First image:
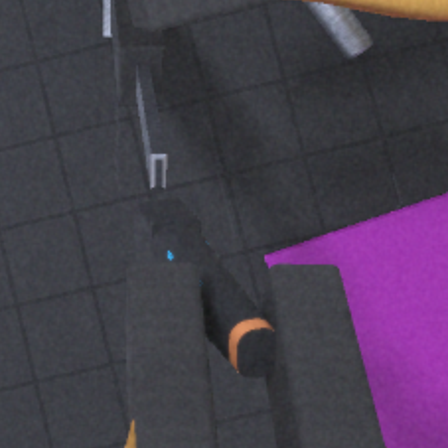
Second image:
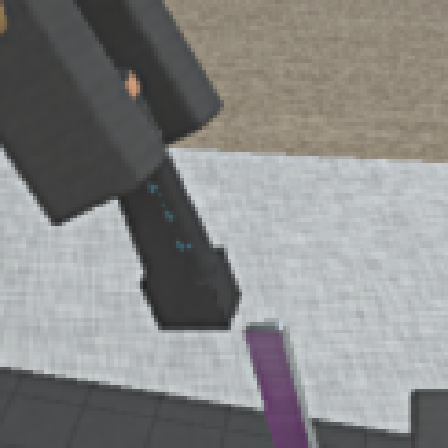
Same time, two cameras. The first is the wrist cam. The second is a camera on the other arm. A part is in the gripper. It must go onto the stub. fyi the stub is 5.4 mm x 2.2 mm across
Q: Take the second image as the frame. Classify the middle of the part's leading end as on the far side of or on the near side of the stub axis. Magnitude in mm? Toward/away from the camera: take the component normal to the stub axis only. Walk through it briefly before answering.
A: The second image: leading end at (201, 314), stub at (263, 323)
The first image: leading end at (157, 232), stub at (158, 172)
Let g be the gap along the axis, d the offset away from the second image's camera, and s the offset to the right in the second image
s ≈ -7.5 mm
In the second image it looks 3.3 mm out along the axis: 0.89 g + 0.46 d + 0.01 s = 3.3
In the first image it looks -1.7 mm across the axis (right is positive): -0.95 d - 0.32 s = -1.7
Solving: g = 1.6 mm, d = 4.3 mm
Answer: 4.3 mm to the far side
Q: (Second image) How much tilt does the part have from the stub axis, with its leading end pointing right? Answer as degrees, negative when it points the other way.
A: 5
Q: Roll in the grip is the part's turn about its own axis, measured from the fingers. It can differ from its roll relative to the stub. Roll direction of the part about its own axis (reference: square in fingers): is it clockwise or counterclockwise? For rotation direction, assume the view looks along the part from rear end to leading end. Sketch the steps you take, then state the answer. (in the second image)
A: Across its leading end, its midline runs from (167, 315) to (237, 313)
Square in the fingers, that would run from (167, 313) to (236, 314)
So it's rolled about 3° counterclockwise
Answer: Counterclockwise
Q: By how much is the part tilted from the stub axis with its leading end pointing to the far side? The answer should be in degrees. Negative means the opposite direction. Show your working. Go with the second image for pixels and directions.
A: If it were straight, the part would be seen about 64° from end-on
It's seen about 50° from end-on
Its rear end leans 64 - 50 = 14° to the near side, so its leading end points to the far side
Answer: 14
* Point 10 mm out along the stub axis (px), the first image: (163, 201)
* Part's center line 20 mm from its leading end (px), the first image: (206, 291)
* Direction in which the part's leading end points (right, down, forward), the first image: [-0.16, -0.28, 0.95]
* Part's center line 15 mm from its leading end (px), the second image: (165, 227)
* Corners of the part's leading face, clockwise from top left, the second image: (174, 297), (243, 295), (230, 332), (158, 333)
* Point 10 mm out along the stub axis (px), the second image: (245, 254)
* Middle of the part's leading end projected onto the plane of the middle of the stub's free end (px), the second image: (204, 324)
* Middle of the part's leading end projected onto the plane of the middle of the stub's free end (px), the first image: (156, 227)
